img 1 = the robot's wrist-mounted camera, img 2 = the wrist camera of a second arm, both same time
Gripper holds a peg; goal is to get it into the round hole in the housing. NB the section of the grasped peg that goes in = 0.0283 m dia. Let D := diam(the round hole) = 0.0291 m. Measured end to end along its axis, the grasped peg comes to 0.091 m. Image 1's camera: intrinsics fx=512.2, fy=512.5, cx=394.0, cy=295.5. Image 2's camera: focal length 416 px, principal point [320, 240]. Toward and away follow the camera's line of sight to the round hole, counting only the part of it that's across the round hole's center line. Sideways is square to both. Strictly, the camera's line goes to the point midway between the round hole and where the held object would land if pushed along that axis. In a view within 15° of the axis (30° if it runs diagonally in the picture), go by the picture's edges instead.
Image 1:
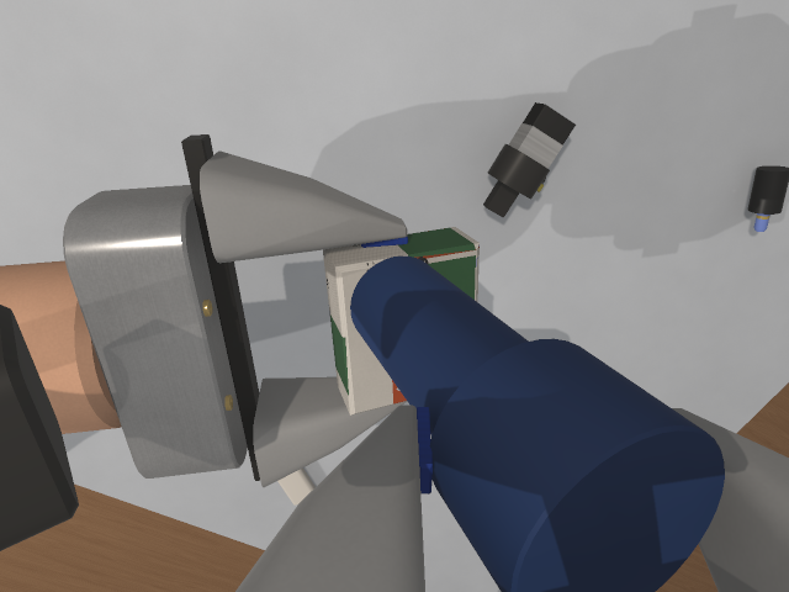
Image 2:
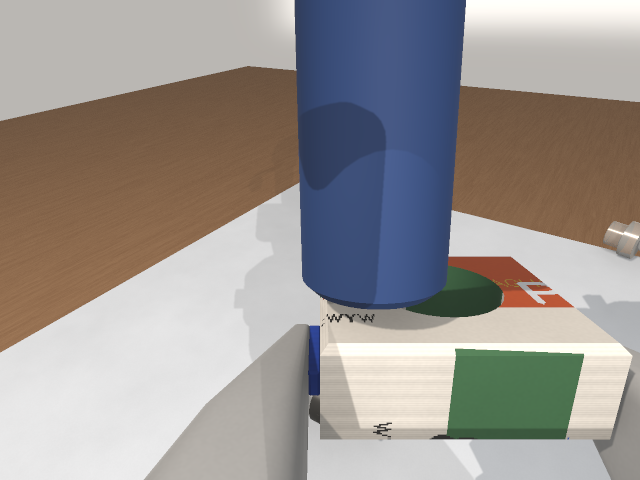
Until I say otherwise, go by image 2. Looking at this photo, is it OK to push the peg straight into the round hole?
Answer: Not yet. Swing the peg's rear end 2.5° toward the viewer, pivoting on its leading end. Shift the peg 13.0 mm to the right and 13.1 mm away from the viewer. Then slide it straight in.
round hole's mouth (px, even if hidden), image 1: [420, 331]
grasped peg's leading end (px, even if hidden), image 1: [394, 299]
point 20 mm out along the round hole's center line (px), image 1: [446, 363]
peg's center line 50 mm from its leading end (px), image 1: [481, 389]
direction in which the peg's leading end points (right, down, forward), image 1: [-0.37, -0.37, 0.85]
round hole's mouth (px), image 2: [434, 286]
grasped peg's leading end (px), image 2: [372, 284]
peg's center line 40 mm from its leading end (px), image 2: [376, 71]
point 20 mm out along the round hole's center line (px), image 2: [443, 200]
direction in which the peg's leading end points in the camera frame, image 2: [0.02, 0.96, 0.26]
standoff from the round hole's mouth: 5.0 mm
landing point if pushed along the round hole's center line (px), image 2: [371, 306]
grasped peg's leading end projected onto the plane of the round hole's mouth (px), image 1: [389, 292]

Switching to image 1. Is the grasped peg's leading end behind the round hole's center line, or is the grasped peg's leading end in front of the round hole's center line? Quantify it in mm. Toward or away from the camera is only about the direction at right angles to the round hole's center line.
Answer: in front, 18.4 mm

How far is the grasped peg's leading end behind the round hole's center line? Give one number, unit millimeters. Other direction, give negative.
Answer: -18.4
